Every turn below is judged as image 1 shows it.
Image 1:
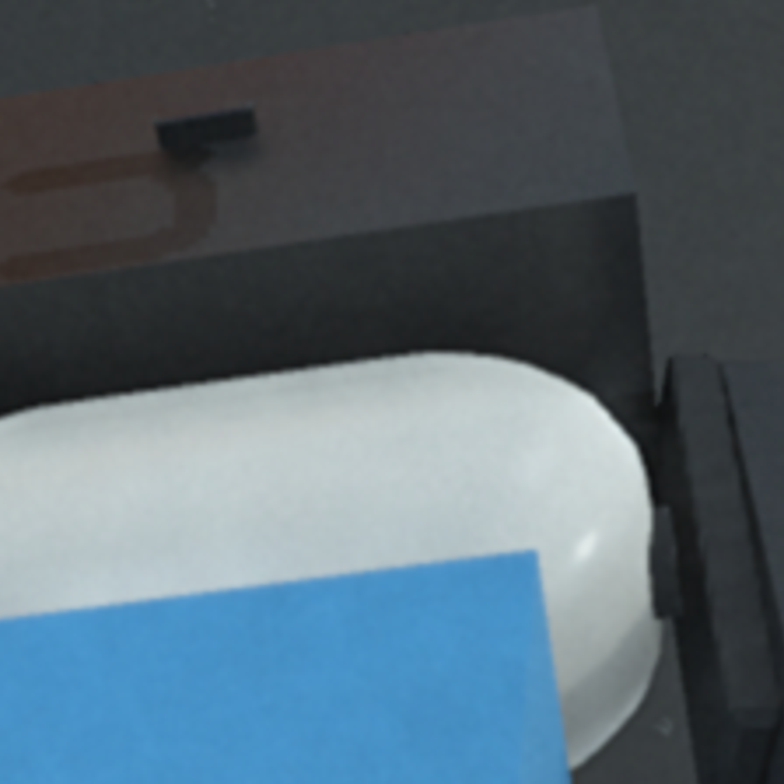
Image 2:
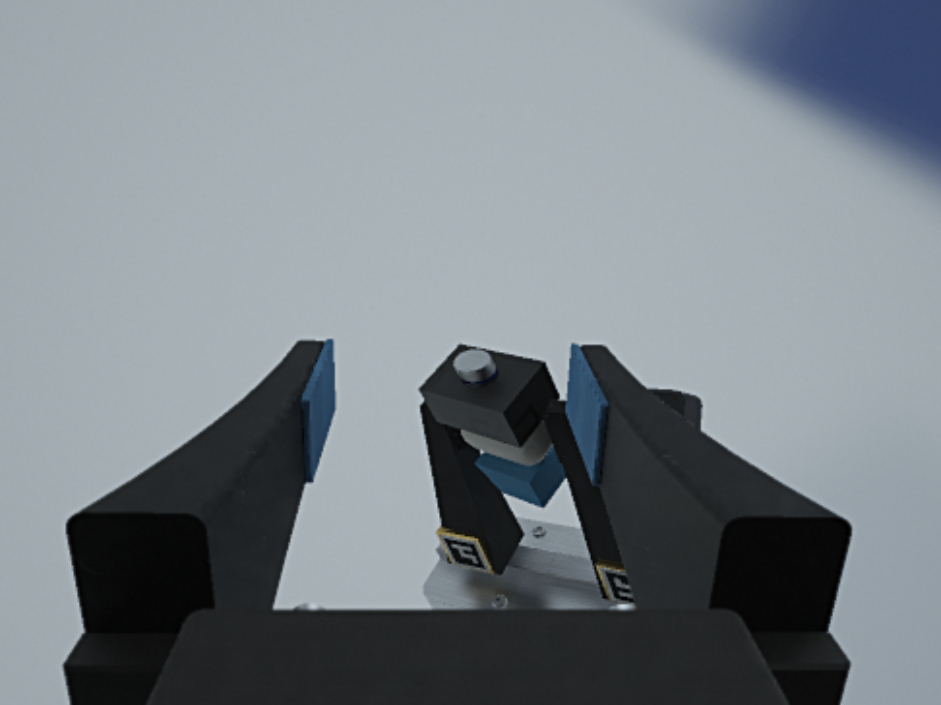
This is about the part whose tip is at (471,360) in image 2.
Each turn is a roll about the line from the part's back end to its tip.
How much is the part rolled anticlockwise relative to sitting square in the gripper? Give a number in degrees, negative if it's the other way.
+11

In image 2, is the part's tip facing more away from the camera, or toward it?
toward
